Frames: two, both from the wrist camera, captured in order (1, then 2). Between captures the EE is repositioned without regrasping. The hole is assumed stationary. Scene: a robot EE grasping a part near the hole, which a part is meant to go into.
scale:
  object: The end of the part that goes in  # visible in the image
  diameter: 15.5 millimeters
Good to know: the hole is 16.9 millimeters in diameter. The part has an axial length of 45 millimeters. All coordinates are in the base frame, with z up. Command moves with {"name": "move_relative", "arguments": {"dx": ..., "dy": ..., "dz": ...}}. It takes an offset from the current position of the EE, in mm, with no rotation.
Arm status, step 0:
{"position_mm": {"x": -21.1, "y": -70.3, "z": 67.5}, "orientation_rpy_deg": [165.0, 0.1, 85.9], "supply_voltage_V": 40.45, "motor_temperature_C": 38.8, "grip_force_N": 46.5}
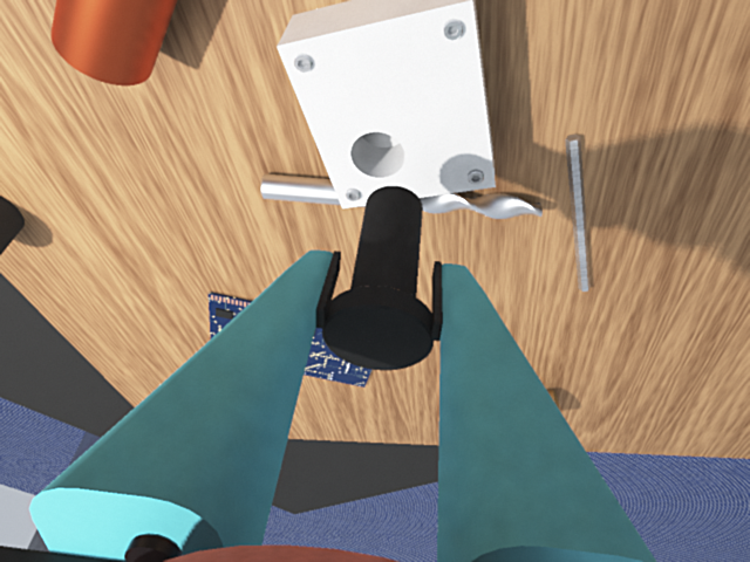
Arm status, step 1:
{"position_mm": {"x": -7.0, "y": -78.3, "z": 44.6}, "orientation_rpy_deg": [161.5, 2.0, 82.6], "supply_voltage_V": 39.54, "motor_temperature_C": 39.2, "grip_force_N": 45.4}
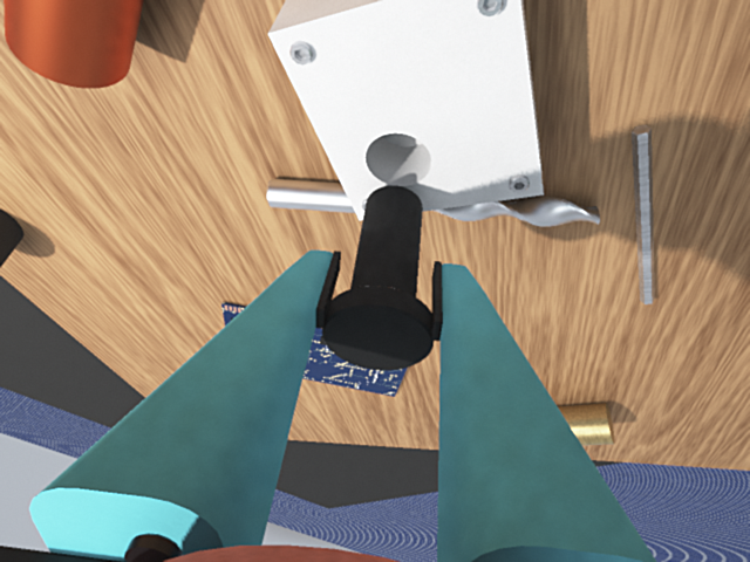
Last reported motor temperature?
39.2 C
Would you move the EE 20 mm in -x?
{"name": "move_relative", "arguments": {"dx": -20.0, "dy": 0.0, "dz": 0.0}}
